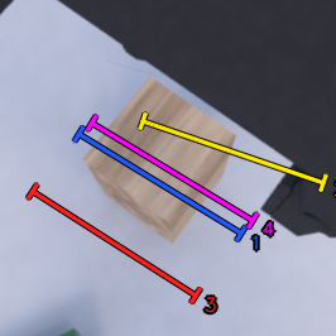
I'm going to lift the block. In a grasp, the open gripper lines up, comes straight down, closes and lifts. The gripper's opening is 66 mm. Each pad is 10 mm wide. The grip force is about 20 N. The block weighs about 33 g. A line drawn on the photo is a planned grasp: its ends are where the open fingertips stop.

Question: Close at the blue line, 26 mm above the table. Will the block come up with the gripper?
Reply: Yes.
